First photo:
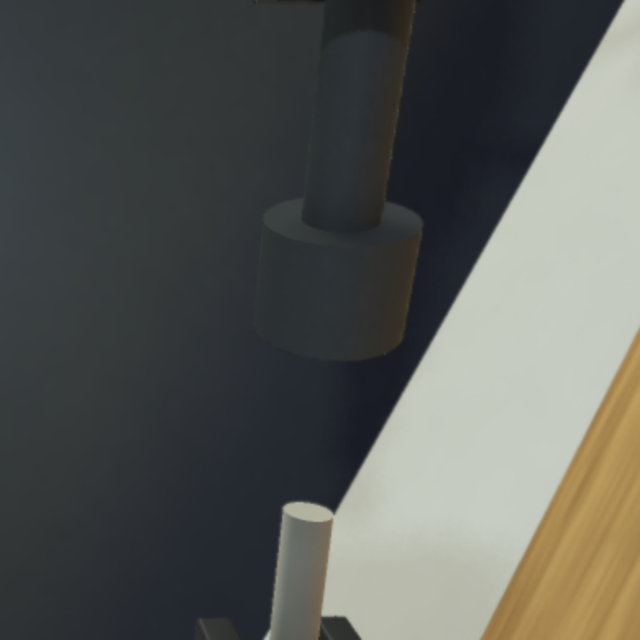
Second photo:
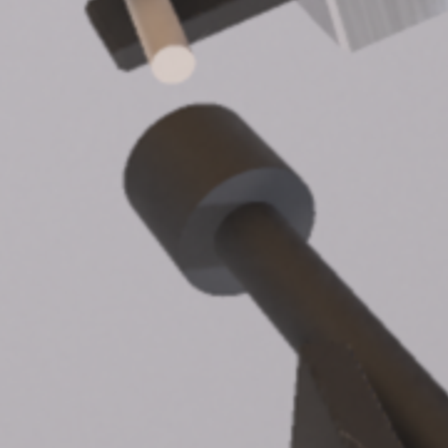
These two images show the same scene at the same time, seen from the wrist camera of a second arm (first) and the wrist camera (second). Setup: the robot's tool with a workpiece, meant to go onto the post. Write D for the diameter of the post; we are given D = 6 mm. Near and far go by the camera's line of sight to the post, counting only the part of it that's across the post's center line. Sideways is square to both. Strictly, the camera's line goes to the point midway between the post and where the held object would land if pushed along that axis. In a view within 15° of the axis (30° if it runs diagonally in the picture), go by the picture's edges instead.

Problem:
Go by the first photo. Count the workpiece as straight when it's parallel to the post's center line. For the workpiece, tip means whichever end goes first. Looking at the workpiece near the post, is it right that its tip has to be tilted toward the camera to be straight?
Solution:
Yes
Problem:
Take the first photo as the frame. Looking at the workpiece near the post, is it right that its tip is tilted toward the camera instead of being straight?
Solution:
No
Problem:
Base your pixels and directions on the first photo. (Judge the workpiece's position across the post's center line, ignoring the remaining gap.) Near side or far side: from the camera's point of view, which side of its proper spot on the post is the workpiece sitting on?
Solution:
Far side
